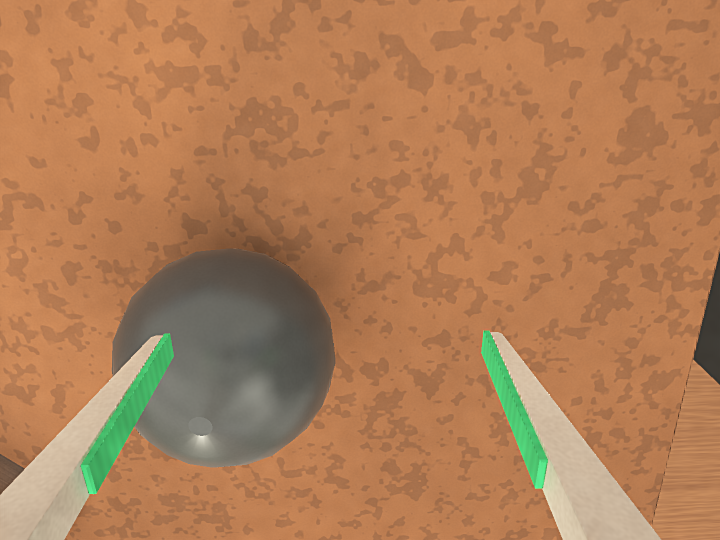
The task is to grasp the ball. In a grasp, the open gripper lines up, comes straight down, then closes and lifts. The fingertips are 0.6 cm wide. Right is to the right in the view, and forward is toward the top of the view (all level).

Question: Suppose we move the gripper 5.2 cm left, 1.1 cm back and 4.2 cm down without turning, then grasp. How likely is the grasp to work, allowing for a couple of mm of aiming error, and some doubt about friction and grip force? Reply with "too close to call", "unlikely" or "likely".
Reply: unlikely

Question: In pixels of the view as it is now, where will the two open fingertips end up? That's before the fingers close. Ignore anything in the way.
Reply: (48, 303) and (275, 300)
